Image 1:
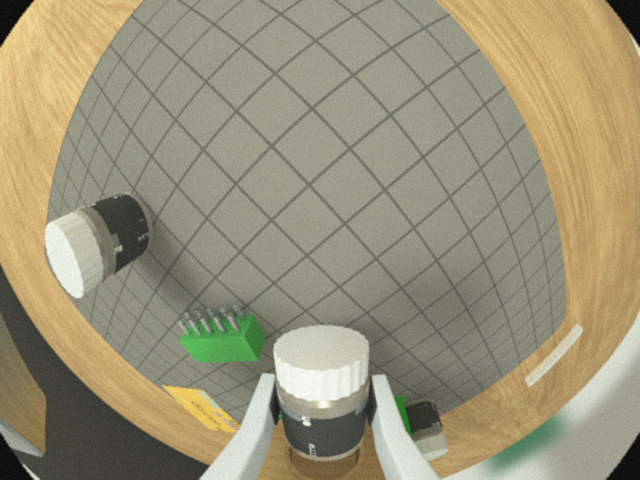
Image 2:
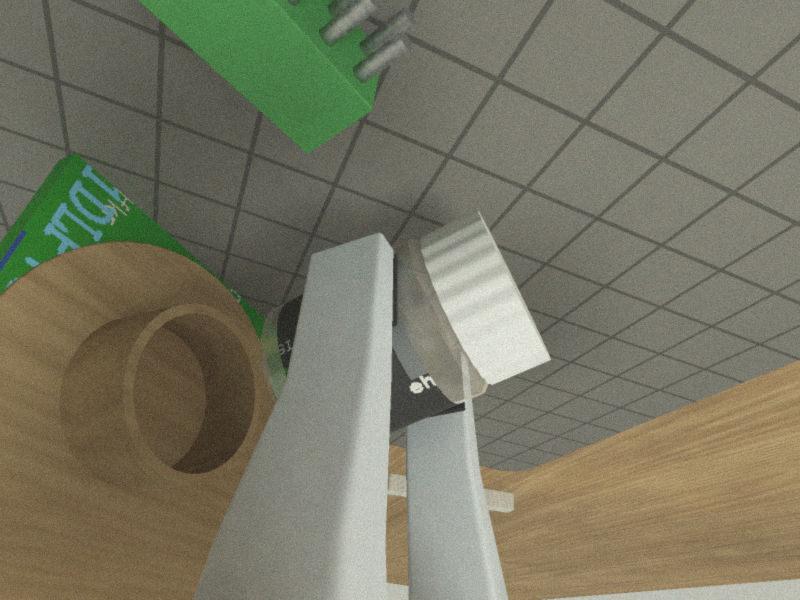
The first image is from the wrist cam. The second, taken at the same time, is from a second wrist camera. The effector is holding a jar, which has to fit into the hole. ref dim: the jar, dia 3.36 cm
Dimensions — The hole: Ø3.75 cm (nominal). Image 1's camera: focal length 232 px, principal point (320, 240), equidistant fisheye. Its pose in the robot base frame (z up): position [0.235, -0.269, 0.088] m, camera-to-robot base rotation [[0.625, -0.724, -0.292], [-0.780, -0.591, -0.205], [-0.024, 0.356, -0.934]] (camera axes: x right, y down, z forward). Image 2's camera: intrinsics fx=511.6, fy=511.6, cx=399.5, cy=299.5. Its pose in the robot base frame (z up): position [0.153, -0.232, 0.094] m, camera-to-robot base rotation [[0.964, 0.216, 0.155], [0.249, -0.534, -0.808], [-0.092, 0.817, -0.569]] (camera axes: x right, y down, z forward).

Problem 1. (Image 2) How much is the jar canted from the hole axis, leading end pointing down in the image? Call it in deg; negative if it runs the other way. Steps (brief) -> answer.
Leading end at (304, 381)
30 mm back along its center line: (428, 323)
If it were straight, that would be at (435, 365)
The difference has a component of 43.1 px up in the image
At about 5.11 px/mm, that's 43.1 / 5.11 = 8.4 mm
Its back end leans asin(8.4 / 30) = 16° that way, so its leading end points down in the image
So: 16
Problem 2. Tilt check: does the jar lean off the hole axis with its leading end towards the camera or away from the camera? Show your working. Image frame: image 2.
If it were straight, the jar would be seen about 56° from end-on
It's seen about 63° from end-on
Its back end leans 63 - 56 = 7° away from the camera, so its leading end points towards the camera
So: Towards
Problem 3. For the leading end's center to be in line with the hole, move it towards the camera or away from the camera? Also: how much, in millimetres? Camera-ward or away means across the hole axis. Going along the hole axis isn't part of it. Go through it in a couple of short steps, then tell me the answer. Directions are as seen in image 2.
Image 2: leading end at (304, 381), hole at (202, 390)
Image 1: leading end at (325, 434), hole at (324, 450)
Let g be the gap along the axis, d the offset away from image 2's camera, and s the offset downward in image 2
s ≈ 0.8 mm
In image 2 it looks 20.4 mm out along the axis: 0.71 g + 0.71 d = 20.4
In image 1 it looks 0.0 mm across the axis (right is positive): 0.85 d + 0.52 s = 0.0
Solving: g = 29.2 mm, d = -0.5 mm
So: 0.5 mm away
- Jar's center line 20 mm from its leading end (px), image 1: (323, 404)
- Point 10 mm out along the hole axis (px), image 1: (324, 444)
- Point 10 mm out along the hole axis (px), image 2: (235, 386)
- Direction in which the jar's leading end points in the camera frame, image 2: [-0.87, 0.43, 0.23]
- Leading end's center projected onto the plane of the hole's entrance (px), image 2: (201, 394)
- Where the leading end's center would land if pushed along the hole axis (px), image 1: (324, 451)
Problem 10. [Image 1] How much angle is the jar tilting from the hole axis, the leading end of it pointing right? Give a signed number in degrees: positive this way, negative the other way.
3
